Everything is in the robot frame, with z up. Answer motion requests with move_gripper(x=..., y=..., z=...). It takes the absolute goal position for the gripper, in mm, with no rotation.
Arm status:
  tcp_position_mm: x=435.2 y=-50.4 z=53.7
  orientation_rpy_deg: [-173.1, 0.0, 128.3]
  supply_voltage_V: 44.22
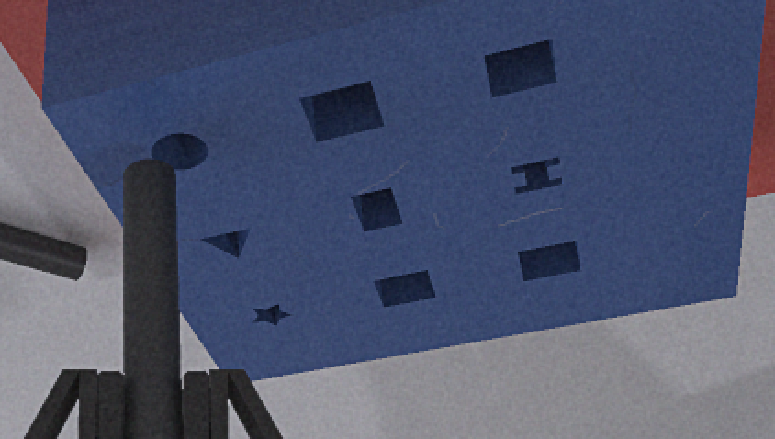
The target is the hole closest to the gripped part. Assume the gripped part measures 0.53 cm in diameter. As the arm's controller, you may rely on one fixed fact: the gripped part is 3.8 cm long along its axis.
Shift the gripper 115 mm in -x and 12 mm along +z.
move_gripper(x=320.2, y=-50.4, z=65.7)
